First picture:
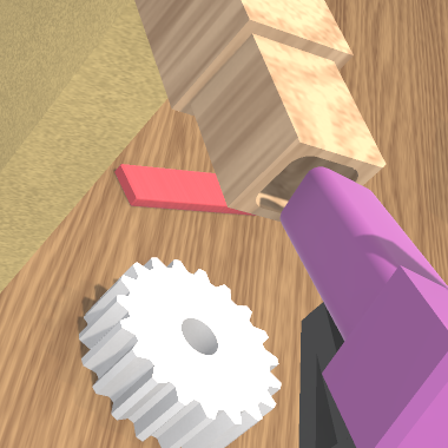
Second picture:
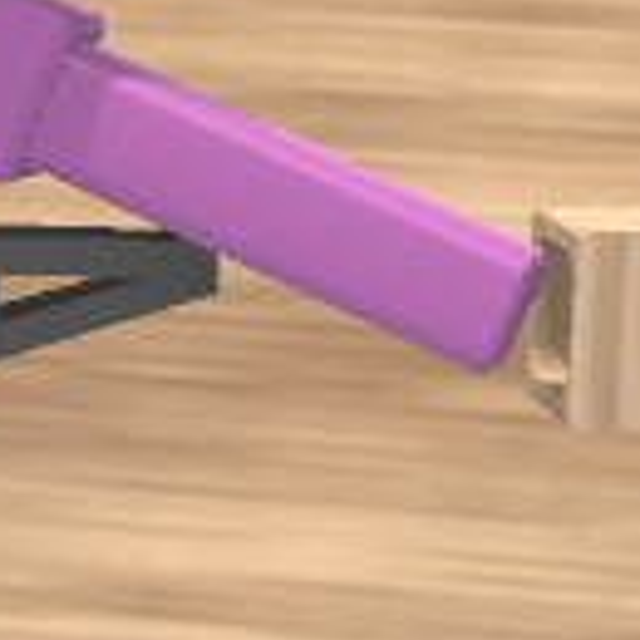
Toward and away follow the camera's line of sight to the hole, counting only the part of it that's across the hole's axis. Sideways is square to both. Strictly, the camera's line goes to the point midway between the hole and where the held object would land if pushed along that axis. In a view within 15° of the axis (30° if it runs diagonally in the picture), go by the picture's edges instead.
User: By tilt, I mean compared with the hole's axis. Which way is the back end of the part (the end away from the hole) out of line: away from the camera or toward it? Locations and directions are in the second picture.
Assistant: Away from the camera
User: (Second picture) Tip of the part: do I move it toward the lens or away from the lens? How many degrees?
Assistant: Away from the lens, 20°
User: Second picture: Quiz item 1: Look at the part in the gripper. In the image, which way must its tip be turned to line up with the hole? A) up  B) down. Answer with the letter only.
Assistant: A
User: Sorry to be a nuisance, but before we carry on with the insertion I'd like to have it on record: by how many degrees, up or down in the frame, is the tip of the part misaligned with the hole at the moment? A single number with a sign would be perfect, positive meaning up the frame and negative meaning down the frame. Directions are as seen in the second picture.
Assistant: -24°
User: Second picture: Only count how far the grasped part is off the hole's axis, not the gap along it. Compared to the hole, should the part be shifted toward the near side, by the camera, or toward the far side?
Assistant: Toward the far side, 1.9 mm.
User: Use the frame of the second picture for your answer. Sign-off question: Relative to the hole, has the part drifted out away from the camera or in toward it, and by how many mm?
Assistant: In toward the camera, 1.9 mm
